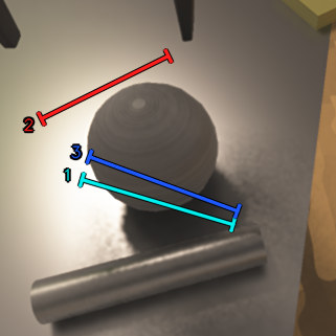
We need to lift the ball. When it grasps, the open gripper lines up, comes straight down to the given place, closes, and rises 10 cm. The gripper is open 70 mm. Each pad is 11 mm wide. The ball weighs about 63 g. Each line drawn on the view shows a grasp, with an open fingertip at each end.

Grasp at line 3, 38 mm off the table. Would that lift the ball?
No.
